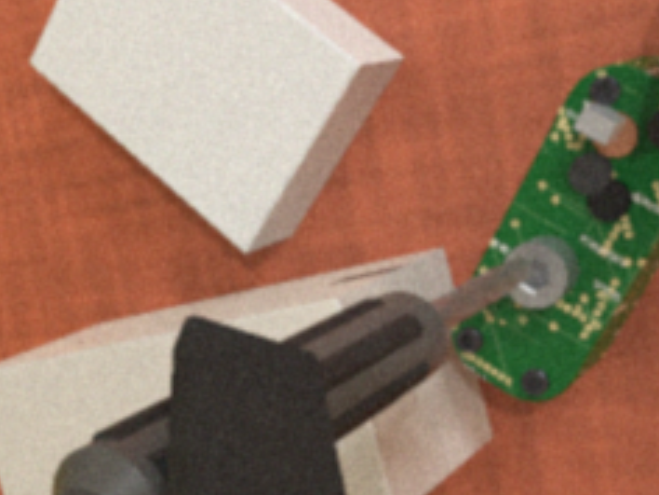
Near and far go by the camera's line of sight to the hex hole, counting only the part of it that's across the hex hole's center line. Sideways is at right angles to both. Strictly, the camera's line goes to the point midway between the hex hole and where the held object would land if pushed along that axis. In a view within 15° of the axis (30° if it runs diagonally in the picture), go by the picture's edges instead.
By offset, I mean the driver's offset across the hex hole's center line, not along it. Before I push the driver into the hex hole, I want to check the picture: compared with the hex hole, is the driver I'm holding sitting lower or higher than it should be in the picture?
higher
